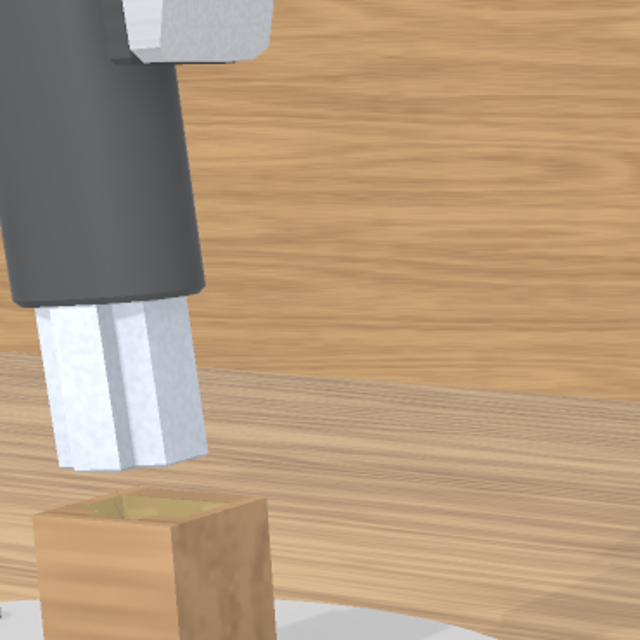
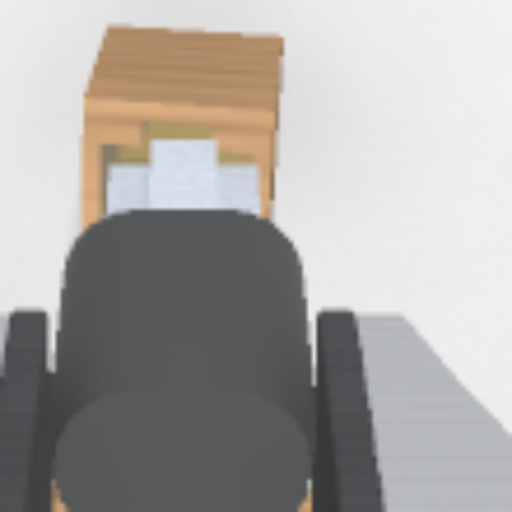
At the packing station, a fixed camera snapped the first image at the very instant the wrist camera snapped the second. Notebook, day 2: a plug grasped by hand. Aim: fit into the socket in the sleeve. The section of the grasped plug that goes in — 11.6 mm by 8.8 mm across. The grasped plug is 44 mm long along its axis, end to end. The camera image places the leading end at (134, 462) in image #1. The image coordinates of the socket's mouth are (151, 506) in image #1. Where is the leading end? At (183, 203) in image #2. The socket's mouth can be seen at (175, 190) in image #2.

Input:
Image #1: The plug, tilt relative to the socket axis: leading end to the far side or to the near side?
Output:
Near side
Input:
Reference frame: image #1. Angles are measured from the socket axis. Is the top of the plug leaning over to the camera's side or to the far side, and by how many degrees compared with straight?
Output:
To the far side, 2.8 degrees.
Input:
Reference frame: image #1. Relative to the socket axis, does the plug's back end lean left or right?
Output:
Left
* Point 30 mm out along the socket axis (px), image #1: (123, 177)
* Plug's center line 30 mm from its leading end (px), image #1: (85, 130)
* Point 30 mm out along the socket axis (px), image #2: (140, 352)
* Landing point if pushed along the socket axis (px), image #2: (187, 183)
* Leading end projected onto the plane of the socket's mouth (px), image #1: (138, 506)
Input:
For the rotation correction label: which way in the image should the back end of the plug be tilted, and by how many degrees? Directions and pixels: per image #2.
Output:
Left, 4.3°
